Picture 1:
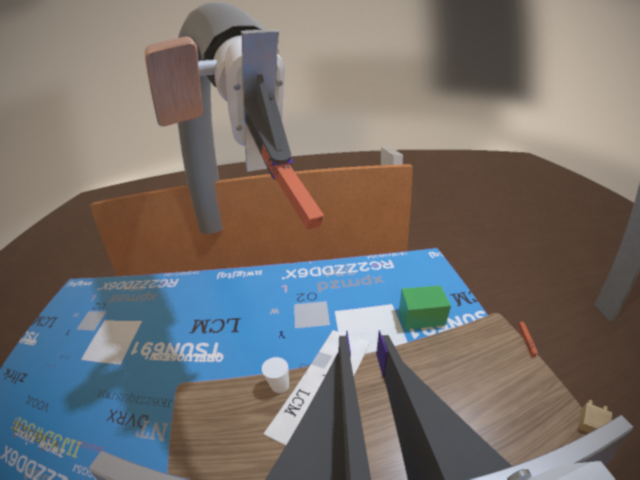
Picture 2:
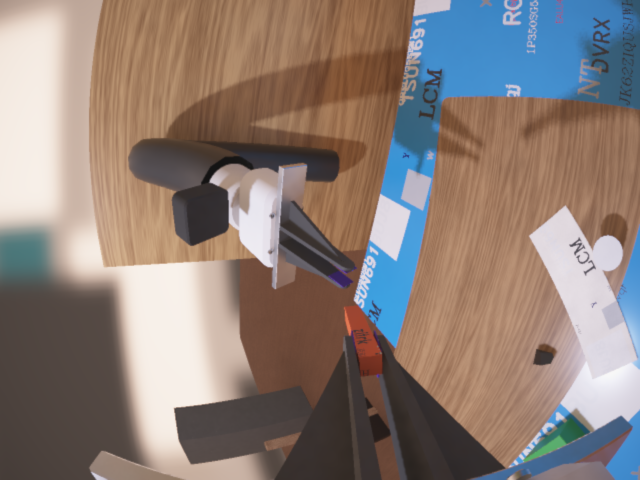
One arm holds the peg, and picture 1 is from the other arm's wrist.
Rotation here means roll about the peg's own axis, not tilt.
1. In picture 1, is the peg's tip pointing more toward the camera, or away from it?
toward
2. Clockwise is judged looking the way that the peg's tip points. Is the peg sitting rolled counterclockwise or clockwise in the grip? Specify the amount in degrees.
counterclockwise, 6 degrees
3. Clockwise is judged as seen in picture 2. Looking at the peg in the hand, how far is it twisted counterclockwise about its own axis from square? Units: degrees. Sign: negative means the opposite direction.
6
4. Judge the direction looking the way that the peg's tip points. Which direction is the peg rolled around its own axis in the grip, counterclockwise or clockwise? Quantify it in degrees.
counterclockwise, 6 degrees
